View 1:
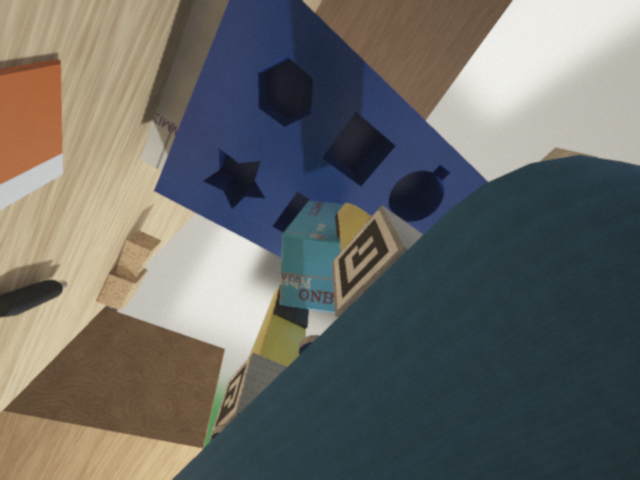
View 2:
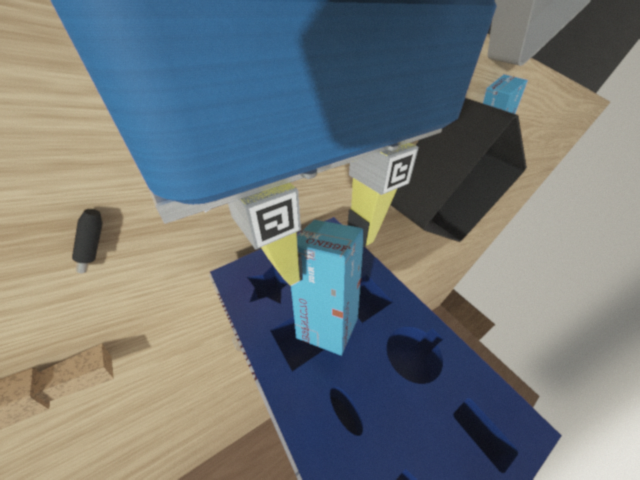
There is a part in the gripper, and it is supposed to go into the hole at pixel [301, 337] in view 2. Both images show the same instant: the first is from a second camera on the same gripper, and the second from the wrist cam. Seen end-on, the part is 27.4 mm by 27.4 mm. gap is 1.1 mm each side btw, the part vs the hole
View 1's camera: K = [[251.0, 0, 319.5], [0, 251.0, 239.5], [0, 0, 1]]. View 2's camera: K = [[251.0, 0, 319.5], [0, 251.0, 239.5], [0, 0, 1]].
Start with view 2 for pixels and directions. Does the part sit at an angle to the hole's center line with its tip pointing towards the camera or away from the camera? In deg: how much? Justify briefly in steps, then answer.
If it were straight, the part would be seen about 24° from end-on
It's seen about 40° from end-on
Its rear end leans 40 - 24 = 16° away from the camera, so its tip points towards the camera
=> Towards, 16°

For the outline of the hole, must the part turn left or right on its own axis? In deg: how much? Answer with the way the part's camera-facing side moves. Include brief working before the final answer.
Across its tip, its midline runs from [308, 321] to [349, 336]
Matched to the hole, that would run from [316, 315] to [341, 344]
So it's rolled about 32° right
=> Left, 32°

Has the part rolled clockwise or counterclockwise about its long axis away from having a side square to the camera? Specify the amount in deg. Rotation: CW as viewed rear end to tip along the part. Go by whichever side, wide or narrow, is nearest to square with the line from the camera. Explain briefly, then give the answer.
Across its tip, its midline runs from [308, 321] to [349, 336]
Square to the camera, that would run from [306, 328] to [350, 328]
So it's rolled about 24° clockwise
=> Clockwise, 24°

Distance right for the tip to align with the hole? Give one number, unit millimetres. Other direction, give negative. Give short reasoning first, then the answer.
Tip at [328, 328], hole at [301, 337]
Gap along the axis ≈ 14.7 mm
Pushed straight in, it lands at [327, 338]
Its miss has a component of 26.2 px right
Scale that way ≈ 1.57 px/mm
Offset = 26.2 / 1.57 = 16.7 mm
=> -16.7

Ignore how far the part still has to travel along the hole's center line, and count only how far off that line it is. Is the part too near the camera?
Yes

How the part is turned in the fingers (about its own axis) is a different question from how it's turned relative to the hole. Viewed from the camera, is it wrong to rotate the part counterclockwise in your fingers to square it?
Yes

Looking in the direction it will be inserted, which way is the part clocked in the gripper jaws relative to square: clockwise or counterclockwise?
Counterclockwise

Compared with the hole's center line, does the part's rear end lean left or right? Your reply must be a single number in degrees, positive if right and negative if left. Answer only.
-2

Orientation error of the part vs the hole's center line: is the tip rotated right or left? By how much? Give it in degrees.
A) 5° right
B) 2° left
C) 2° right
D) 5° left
C
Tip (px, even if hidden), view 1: [330, 226]
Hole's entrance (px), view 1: [304, 221]
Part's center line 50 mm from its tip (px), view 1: [323, 261]
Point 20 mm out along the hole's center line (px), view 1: [303, 238]
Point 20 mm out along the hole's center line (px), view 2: [299, 323]
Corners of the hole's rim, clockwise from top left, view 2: [269, 330], [308, 307], [333, 343], [292, 371]
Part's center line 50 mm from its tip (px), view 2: [327, 259]
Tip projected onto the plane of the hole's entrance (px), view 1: [329, 214]
